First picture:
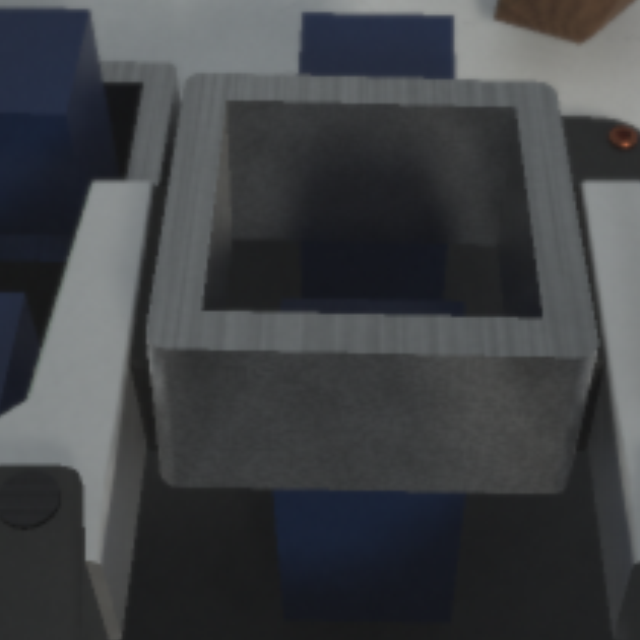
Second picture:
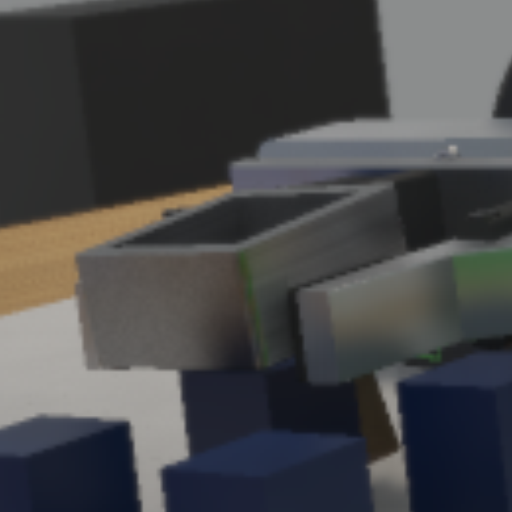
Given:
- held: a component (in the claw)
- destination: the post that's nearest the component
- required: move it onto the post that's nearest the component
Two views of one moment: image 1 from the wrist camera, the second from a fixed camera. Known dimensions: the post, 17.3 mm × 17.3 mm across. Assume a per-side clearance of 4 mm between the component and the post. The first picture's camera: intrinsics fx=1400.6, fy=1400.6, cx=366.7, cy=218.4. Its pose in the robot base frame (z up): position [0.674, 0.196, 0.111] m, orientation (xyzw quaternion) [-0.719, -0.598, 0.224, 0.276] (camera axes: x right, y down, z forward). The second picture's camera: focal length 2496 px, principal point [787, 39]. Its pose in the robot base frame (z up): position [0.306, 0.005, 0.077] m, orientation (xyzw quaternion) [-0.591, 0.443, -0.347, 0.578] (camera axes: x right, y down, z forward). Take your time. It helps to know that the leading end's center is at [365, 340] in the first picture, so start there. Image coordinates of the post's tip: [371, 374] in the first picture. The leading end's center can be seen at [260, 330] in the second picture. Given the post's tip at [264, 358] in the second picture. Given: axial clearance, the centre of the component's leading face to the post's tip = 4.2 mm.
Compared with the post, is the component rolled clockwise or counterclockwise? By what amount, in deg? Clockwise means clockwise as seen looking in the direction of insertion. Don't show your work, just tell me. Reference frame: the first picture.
1 degree counterclockwise

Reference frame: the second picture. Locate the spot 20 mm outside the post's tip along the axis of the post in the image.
[247, 220]

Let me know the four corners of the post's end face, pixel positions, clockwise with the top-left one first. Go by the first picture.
[281, 297], [464, 301], [469, 458], [270, 454]

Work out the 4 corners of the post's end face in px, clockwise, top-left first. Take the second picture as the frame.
[177, 370], [265, 342], [350, 346], [264, 375]

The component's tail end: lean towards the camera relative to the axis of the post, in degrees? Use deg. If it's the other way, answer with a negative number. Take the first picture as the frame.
-6

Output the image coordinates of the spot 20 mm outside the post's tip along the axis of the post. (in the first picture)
[374, 228]

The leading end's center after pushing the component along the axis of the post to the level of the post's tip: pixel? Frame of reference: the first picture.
[364, 367]

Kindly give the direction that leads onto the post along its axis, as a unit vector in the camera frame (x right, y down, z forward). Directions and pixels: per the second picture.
[0.10, 0.99, 0.09]

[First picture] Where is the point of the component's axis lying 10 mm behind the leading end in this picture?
[369, 259]

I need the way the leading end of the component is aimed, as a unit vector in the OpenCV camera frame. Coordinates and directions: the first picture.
[-0.04, 0.74, 0.68]

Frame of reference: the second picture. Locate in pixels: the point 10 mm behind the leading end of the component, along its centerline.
[245, 263]

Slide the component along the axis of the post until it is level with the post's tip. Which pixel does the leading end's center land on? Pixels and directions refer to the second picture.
[264, 359]
